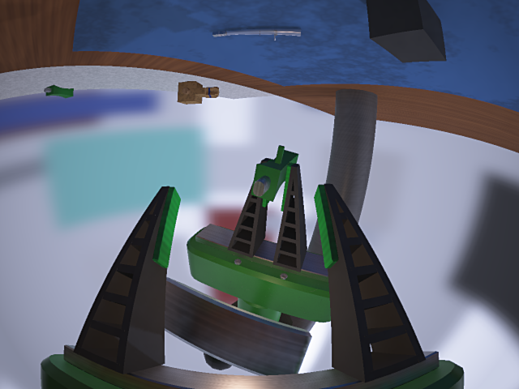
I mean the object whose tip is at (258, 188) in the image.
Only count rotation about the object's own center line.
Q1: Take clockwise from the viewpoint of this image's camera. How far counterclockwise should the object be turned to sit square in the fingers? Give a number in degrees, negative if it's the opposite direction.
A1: 5
